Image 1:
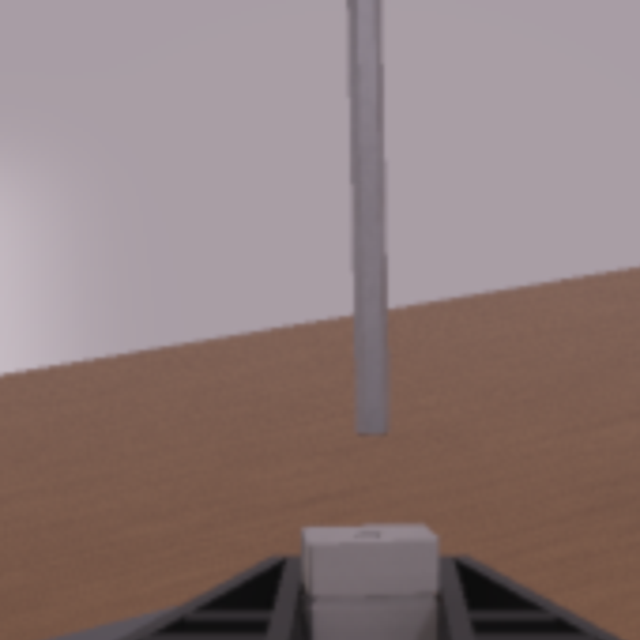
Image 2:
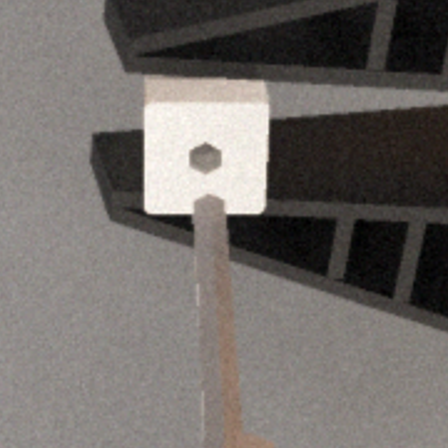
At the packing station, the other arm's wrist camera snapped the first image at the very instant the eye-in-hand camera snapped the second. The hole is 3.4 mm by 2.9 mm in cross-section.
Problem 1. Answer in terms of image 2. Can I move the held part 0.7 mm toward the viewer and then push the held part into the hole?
Not yet. That move goes the wrong way. Shift the held part 0.7 mm away from the viewer. Then guide it straight in.
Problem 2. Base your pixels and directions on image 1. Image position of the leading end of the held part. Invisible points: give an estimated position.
(373, 434)
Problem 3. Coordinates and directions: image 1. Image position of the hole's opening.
(367, 533)
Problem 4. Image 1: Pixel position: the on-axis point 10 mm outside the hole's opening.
(365, 422)
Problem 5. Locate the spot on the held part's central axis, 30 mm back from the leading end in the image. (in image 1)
(366, 95)
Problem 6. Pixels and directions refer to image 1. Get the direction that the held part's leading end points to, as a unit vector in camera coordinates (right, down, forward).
[0.02, 1.00, 0.07]
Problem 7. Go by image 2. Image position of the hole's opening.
(205, 159)
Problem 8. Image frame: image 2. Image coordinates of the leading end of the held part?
(208, 206)
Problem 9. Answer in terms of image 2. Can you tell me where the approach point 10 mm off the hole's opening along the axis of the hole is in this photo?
(209, 220)
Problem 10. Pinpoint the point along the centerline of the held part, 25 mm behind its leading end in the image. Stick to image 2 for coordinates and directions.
(220, 395)
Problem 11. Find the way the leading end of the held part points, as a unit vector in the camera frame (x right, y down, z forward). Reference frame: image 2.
[0.00, -0.51, 0.86]
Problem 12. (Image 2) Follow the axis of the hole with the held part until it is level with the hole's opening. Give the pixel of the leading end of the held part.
(205, 153)
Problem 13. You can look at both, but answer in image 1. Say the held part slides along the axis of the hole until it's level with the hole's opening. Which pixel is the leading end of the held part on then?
(375, 533)
